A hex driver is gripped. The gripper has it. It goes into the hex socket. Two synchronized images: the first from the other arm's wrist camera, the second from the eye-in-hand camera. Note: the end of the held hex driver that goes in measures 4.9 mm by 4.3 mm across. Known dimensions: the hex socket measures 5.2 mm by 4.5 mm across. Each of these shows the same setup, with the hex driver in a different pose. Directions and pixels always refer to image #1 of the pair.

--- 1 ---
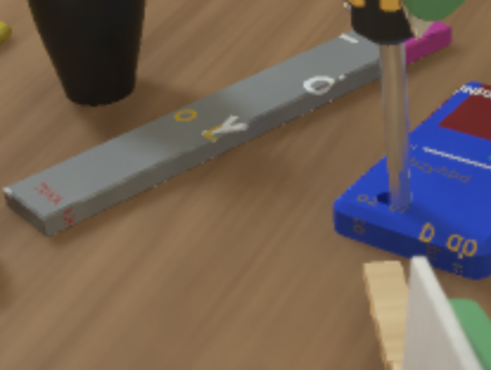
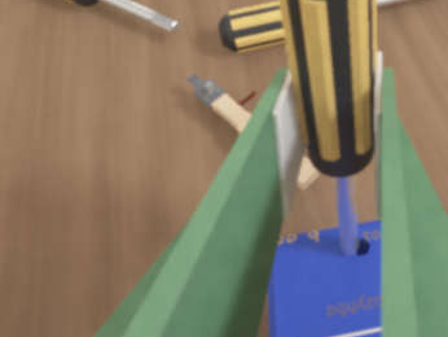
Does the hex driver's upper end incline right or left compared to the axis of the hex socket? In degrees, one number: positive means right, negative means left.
-3

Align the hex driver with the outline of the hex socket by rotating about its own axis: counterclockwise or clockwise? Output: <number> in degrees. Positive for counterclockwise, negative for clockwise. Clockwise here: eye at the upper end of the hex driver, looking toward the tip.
1

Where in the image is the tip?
(400, 201)

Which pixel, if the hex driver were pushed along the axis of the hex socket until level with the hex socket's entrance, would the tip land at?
(400, 202)

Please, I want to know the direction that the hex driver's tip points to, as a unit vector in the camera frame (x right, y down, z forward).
[0.17, 0.75, 0.64]

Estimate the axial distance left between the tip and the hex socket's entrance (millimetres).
0.4 mm

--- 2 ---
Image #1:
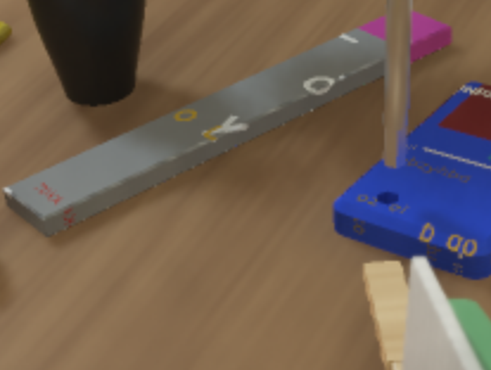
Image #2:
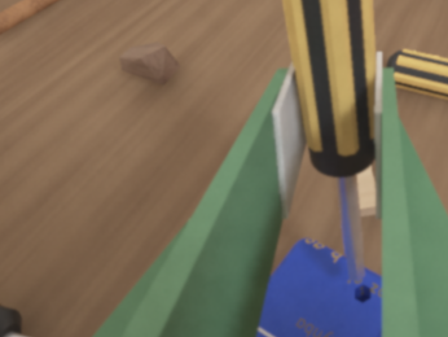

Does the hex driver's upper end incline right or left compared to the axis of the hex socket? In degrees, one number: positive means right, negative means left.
1

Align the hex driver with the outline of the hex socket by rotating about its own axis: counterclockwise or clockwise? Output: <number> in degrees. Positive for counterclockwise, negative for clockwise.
-8

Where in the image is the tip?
(394, 162)

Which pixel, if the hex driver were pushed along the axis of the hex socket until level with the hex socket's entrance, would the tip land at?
(394, 199)

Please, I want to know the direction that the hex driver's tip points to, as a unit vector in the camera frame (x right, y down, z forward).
[0.10, 0.77, 0.63]

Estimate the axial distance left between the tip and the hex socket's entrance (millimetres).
9.4 mm
